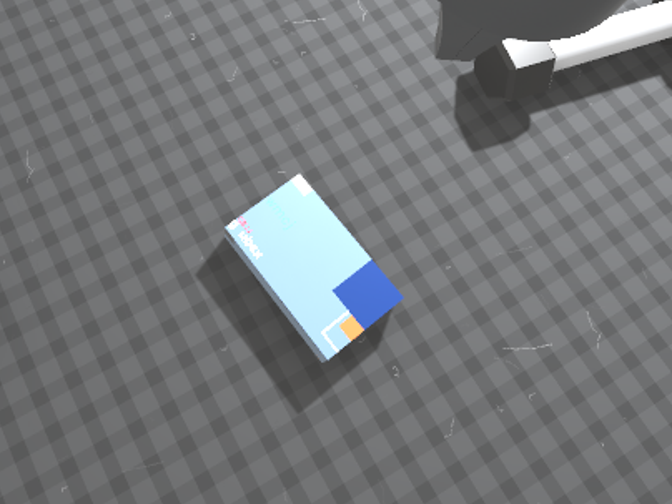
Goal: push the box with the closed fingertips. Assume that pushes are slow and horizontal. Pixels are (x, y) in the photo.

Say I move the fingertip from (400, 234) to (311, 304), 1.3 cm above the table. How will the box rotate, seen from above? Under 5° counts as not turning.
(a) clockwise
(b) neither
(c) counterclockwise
a
